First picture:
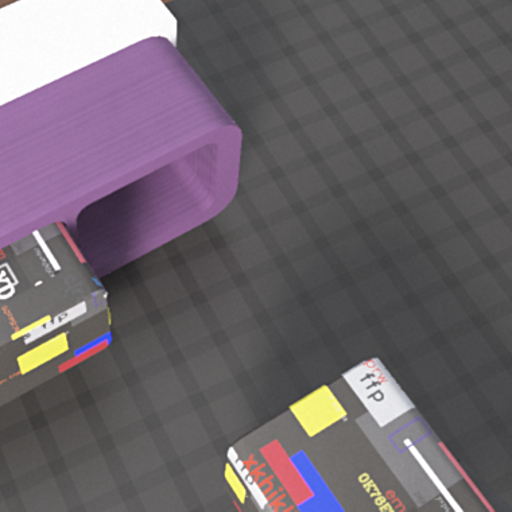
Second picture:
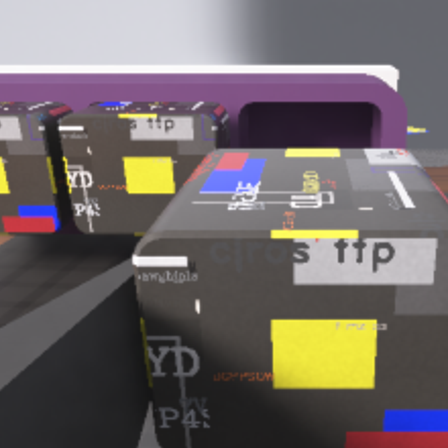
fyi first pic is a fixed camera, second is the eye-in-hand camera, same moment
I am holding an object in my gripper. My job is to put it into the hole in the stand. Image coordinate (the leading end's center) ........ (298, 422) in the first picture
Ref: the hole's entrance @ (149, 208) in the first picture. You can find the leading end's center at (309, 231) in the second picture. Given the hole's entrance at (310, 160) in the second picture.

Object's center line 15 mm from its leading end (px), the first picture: (331, 470)
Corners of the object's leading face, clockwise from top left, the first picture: (229, 443), (376, 353), (357, 404), (224, 487)
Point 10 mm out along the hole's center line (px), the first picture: (166, 233)
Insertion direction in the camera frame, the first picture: [-0.52, -0.70, 0.48]
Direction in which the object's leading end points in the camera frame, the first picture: [-0.52, -0.70, 0.48]
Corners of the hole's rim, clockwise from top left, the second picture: (237, 102), (383, 102), (377, 214), (243, 214)
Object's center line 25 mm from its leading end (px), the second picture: (310, 271)
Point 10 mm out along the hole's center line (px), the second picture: (310, 166)
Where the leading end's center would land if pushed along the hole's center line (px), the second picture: (309, 160)
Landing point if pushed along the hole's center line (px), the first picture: (149, 208)
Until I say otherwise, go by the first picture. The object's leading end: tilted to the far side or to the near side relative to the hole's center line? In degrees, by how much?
0°
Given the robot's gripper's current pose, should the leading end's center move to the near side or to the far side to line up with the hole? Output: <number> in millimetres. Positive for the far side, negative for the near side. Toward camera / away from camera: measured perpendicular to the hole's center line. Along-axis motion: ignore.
0
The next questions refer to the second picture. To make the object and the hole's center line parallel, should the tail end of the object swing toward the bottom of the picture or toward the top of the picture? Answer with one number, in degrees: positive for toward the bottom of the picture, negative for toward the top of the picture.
0
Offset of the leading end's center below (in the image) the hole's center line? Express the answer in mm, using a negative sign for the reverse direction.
0
